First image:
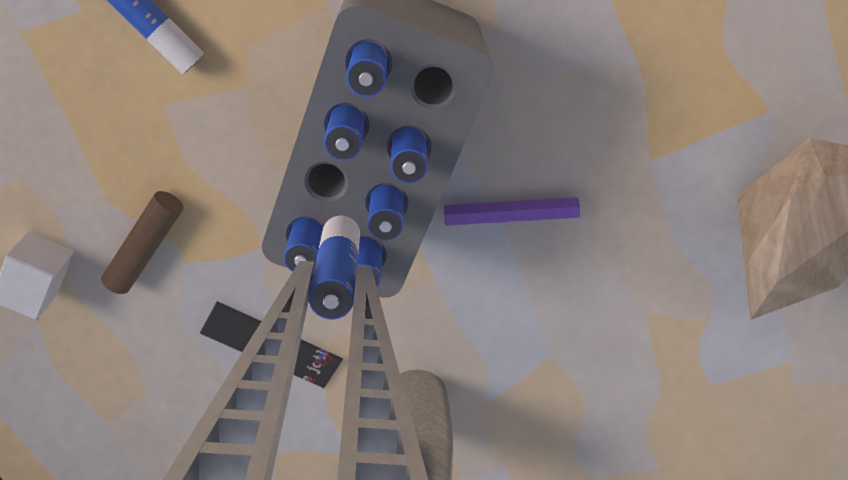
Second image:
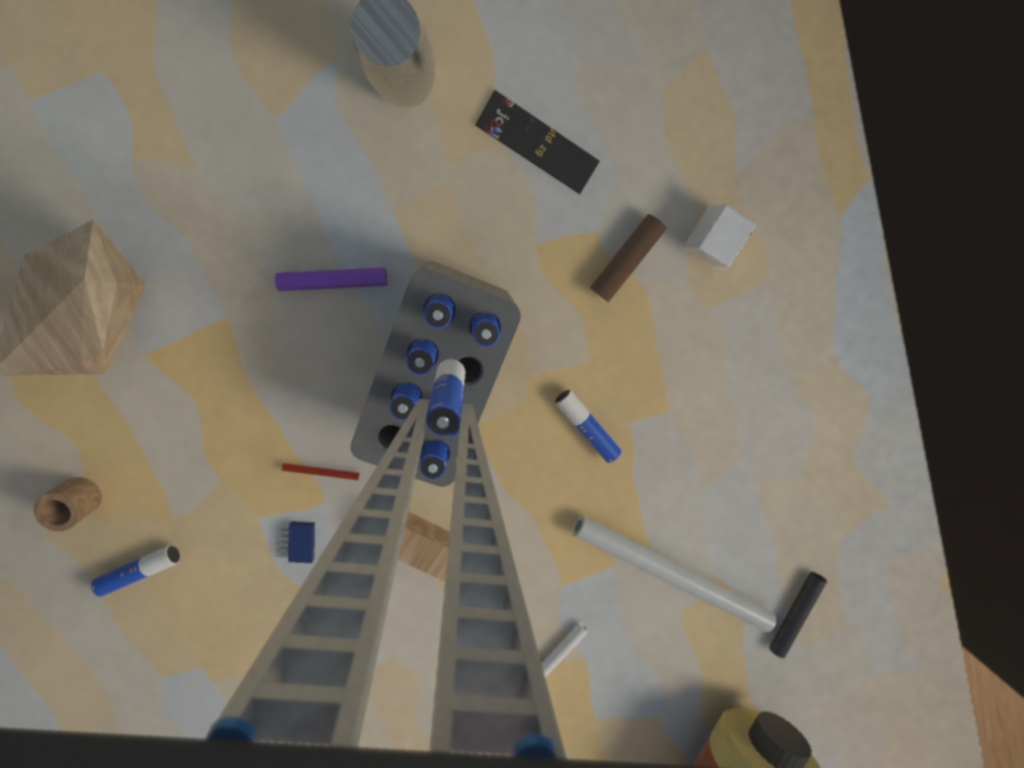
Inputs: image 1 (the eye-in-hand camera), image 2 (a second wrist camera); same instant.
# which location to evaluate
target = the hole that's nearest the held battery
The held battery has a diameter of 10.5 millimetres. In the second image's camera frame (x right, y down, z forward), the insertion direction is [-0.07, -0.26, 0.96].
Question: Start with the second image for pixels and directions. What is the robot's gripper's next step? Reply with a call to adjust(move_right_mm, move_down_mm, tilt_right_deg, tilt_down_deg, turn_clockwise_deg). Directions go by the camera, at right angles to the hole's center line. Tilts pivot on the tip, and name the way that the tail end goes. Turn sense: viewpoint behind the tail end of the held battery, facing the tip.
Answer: adjust(6.2, 5.3, 2, -6, 0)
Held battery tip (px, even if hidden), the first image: x=341, y=232
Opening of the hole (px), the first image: x=326, y=182
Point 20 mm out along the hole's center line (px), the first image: x=319, y=210
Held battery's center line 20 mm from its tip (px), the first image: x=337, y=260
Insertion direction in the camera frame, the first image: [-0.01, -0.46, 0.89]
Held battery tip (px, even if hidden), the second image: x=450, y=372
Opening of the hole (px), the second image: x=467, y=370
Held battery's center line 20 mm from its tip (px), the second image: x=447, y=392
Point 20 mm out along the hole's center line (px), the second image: x=467, y=382
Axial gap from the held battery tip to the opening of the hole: 24 mm
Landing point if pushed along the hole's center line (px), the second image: x=452, y=358
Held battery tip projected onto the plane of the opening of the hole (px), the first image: x=347, y=197
